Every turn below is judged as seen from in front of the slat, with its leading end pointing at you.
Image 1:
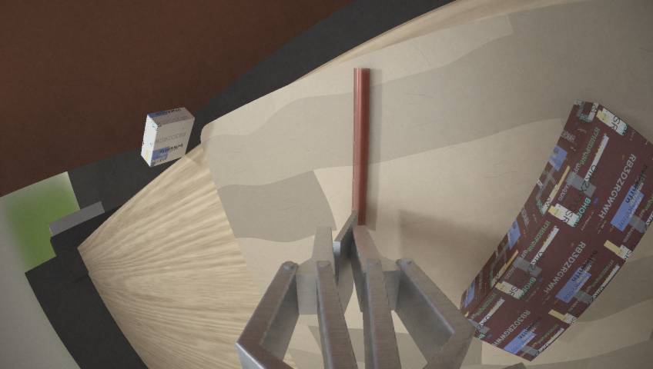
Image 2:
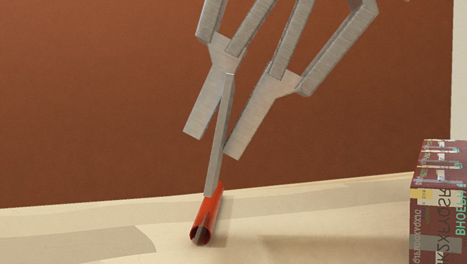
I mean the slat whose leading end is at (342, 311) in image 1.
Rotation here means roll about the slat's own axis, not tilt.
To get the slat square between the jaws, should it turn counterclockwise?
no
